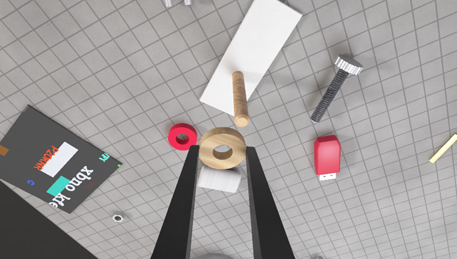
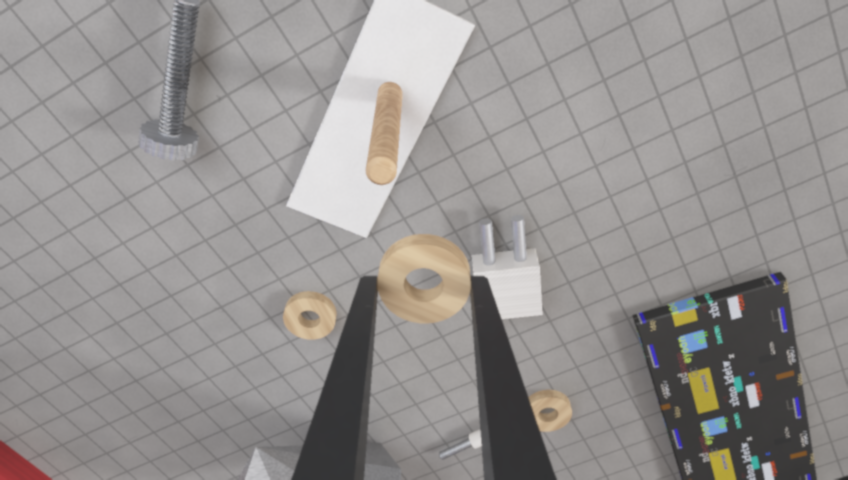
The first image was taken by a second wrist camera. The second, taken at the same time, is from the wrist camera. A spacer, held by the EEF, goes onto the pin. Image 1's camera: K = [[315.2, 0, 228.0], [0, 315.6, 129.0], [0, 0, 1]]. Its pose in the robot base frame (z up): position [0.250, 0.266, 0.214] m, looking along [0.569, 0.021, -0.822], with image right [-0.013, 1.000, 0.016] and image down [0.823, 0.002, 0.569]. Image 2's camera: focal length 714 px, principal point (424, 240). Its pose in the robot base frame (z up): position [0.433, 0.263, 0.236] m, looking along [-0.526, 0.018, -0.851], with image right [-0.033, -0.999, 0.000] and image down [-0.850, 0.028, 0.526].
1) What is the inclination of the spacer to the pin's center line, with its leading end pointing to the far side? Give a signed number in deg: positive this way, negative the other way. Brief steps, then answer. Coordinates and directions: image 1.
Leading end at (222, 144)
10 mm back along its center line: (223, 159)
If it were straight, that would be at (222, 158)
The difference has a component of 0.9 px to the far side
At about 1.76 px/mm, that's 0.9 / 1.76 = 0.5 mm
Its rear end leans asin(0.5 / 10) = 3° that way, so its leading end points to the near side
So: -3

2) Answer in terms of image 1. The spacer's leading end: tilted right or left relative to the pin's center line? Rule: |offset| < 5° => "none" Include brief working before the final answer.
Leading end at (222, 144)
10 mm back along its center line: (223, 159)
If it were straight, that would be at (222, 158)
The difference has a component of 0.8 px right
At about 2.29 px/mm, that's 0.8 / 2.29 = 0.3 mm
Its rear end leans asin(0.3 / 10) = 2° that way, so its leading end points left
So: none

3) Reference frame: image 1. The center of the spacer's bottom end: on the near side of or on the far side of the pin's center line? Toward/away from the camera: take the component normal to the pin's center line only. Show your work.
Image 1: leading end at (222, 144), pin at (242, 122)
Image 2: leading end at (424, 273), pin at (380, 173)
Let g be the gap along the axis, d the offset away from image 1's camera, and s the offset to the right in image 1
s ≈ -10.7 mm
In image 1 it looks 9.6 mm out along the axis: 0.55 g + 0.83 d + 0.05 s = 9.6
In image 2 it looks 21.8 mm out along the axis: 0.45 g - 0.87 d + 0.2 s = 21.8
Solving: g = 33.7 mm, d = -10.1 mm
So: near side

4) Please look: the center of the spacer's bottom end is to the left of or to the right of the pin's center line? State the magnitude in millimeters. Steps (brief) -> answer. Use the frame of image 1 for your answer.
Leading end at (222, 144), pin at (242, 122)
Gap along the axis ≈ 33.7 mm
Pushed straight on, it lands at (222, 107)
Its miss has a component of 19.1 px left
Scale that way ≈ 1.79 px/mm
Offset = 19.1 / 1.79 = 10.7 mm
So: 10.7 mm left
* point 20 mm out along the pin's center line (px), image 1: (244, 143)
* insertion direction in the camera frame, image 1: [-0.02, -0.57, 0.82]
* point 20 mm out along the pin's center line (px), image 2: (376, 210)
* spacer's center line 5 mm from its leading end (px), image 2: (423, 284)
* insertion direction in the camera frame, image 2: [0.00, -0.53, 0.85]
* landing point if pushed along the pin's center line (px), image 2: (424, 203)

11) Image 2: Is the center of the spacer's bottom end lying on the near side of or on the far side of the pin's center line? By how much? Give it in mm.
8.4 mm to the far side

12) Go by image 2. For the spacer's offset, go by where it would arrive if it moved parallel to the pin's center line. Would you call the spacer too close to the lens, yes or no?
No

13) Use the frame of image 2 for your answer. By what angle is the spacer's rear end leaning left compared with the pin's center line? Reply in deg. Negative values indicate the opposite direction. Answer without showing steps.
2
